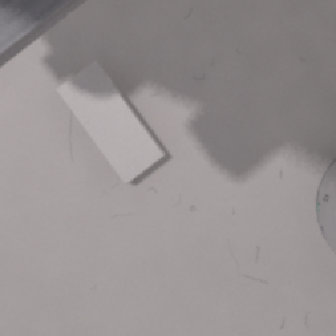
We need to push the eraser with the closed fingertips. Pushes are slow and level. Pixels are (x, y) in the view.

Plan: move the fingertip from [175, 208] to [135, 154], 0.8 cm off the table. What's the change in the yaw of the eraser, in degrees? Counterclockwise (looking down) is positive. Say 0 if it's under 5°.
0
